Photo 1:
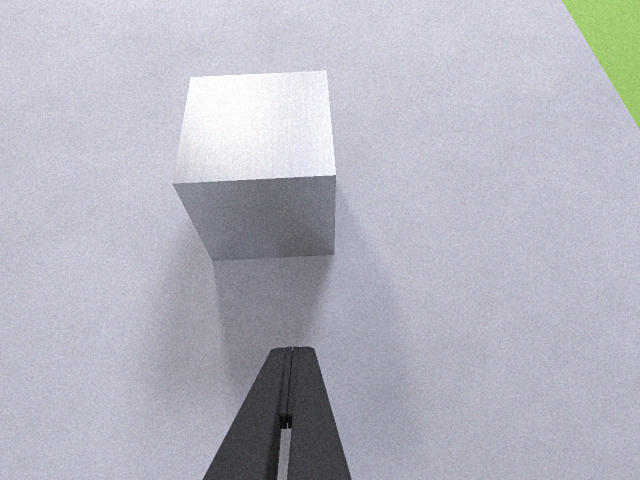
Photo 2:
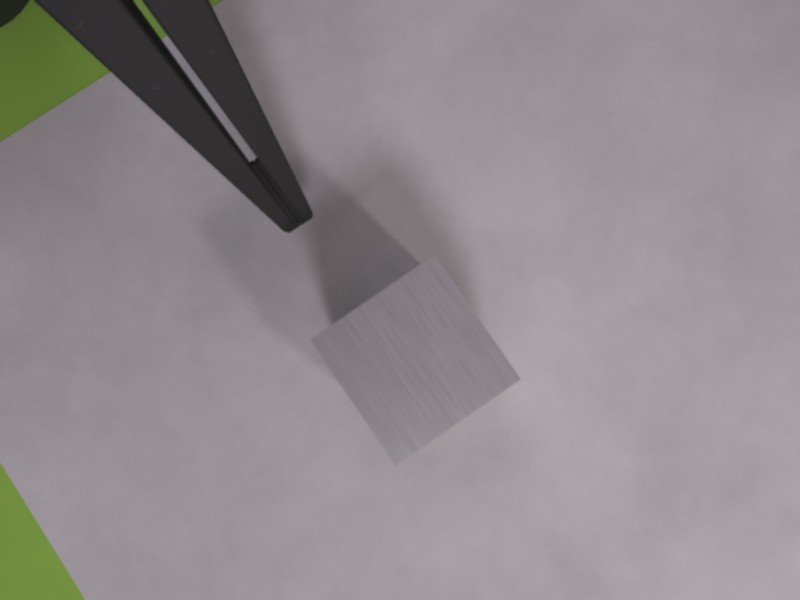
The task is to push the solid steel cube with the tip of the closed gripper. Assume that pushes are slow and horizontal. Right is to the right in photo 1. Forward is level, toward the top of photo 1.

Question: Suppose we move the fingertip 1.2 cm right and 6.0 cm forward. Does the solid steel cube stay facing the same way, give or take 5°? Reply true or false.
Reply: false

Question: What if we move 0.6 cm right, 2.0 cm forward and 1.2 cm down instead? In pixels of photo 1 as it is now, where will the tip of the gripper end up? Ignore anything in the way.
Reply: (314, 307)
